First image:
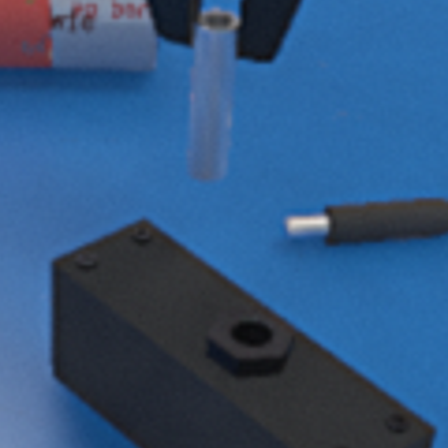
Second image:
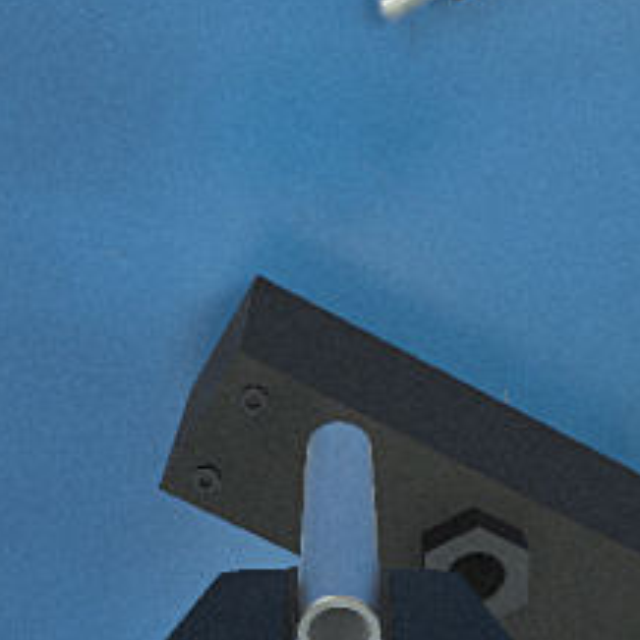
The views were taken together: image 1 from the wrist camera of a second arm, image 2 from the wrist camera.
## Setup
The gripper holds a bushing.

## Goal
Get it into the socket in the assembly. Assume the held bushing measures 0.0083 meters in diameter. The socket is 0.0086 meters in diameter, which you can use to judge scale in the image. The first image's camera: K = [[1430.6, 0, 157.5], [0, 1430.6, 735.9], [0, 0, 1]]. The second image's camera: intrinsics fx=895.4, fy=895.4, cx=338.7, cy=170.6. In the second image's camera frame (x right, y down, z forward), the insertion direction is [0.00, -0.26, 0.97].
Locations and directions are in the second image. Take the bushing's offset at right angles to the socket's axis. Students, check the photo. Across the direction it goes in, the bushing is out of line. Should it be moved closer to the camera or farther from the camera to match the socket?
Farther
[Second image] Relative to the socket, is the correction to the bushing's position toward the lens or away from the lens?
Away from the lens
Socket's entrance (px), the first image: (252, 332)
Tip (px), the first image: (206, 170)
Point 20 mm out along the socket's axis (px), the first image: (262, 243)
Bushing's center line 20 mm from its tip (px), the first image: (213, 75)
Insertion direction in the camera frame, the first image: [-0.05, 0.60, 0.80]
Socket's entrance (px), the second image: (476, 578)
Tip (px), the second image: (339, 451)
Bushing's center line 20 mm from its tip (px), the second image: (339, 557)
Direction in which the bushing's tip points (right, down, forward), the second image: [0.00, -0.26, 0.97]
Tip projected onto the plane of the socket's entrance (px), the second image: (339, 399)
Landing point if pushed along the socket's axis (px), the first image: (201, 226)
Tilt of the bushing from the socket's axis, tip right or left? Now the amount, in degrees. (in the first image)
0°
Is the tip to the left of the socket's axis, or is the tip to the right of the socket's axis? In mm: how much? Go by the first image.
12.3 mm left
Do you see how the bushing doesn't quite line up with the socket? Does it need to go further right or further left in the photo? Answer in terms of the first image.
It needs to go further right.
